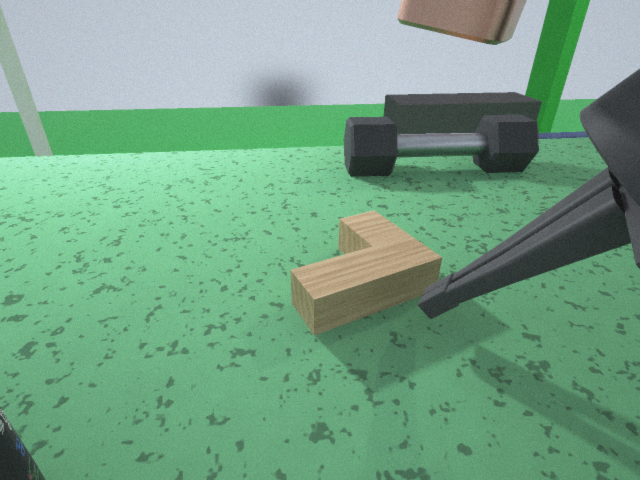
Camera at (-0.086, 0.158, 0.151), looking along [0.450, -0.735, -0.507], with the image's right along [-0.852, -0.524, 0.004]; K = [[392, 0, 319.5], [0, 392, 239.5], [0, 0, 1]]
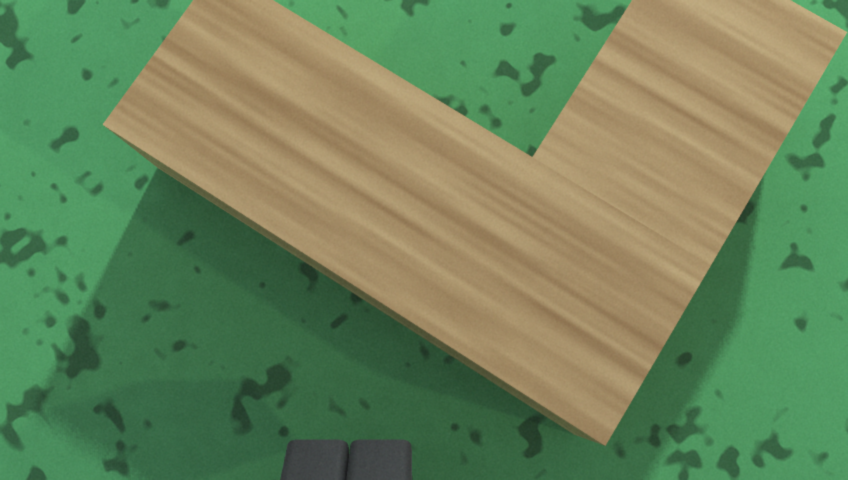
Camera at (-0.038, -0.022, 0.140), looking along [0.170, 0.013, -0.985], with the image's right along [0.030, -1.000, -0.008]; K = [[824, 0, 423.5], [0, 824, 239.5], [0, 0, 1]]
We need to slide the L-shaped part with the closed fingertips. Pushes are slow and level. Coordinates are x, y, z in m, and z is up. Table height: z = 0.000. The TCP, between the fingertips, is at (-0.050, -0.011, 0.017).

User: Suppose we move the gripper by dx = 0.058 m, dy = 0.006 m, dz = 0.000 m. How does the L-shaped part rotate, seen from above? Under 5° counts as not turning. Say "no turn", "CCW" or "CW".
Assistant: CW

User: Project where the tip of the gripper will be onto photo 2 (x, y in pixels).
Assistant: (327, 82)

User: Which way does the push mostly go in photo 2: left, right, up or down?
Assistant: up

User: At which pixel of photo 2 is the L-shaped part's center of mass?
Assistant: (491, 181)
